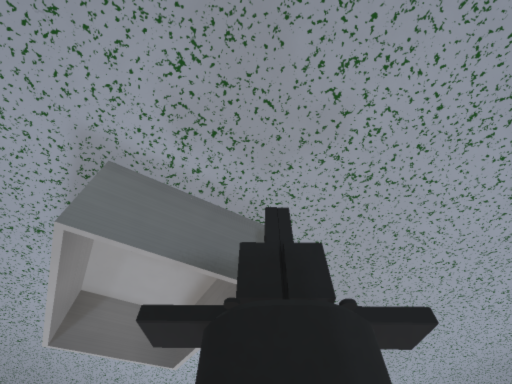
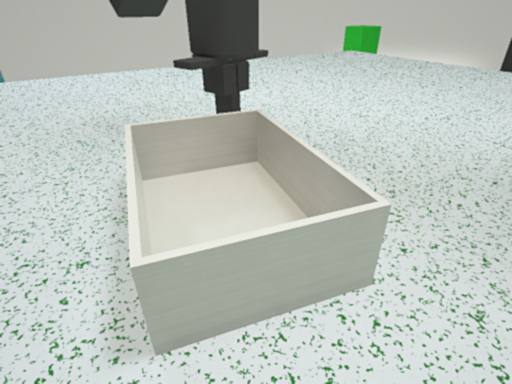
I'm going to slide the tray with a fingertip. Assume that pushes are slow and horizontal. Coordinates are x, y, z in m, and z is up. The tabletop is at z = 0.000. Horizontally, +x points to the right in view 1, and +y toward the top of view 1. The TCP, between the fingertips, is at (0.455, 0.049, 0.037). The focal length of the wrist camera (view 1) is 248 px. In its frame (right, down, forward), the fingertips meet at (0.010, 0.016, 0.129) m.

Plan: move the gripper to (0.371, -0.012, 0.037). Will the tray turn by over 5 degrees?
Yes

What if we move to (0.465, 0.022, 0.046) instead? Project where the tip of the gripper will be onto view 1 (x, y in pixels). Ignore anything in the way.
(292, 269)

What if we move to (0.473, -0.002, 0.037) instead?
(300, 278)

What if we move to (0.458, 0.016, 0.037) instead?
(278, 261)

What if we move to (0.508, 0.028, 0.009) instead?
(351, 214)

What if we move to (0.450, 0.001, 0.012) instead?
(263, 244)

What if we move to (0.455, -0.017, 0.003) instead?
(269, 250)

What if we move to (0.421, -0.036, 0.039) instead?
(223, 305)
